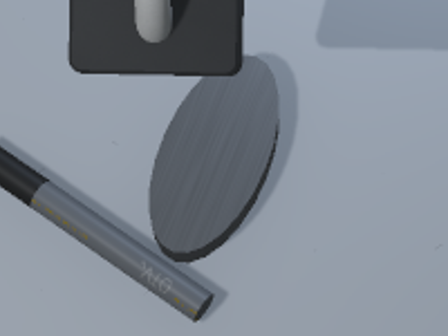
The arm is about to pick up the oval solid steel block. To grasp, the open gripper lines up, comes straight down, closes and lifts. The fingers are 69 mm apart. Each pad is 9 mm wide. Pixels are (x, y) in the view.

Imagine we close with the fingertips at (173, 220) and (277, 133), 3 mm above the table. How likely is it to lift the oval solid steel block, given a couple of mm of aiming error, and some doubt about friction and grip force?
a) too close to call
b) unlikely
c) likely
b
